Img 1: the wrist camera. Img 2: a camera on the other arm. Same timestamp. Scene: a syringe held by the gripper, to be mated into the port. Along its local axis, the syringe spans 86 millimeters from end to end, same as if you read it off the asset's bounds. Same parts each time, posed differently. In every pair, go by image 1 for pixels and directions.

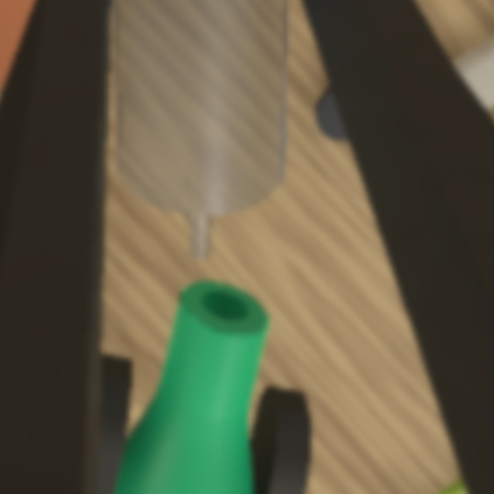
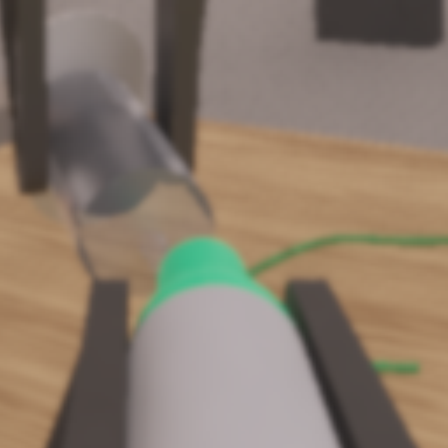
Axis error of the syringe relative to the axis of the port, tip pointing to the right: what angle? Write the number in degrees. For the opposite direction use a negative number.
11

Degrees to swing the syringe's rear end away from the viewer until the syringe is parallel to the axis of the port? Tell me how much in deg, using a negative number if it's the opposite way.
11
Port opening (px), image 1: [225, 305]

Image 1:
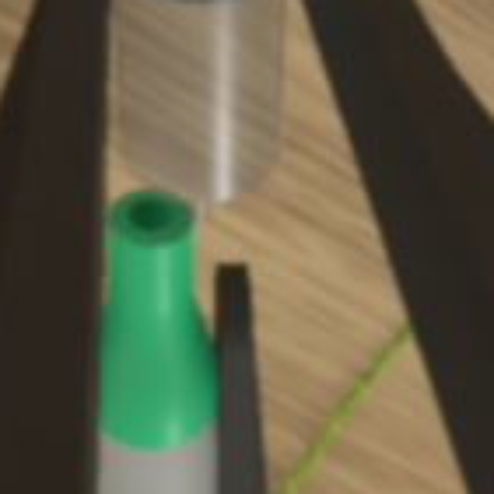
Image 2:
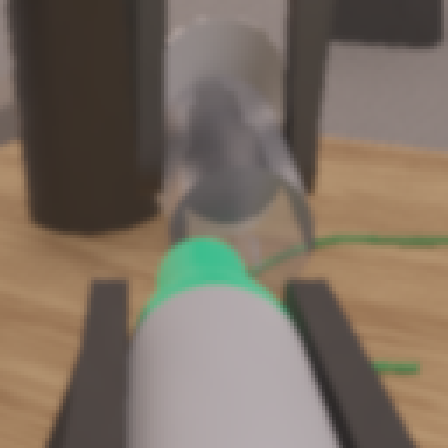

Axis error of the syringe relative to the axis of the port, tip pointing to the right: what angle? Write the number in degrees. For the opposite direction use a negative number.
0

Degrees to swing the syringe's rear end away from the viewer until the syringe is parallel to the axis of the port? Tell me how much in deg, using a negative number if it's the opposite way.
6
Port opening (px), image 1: [150, 214]
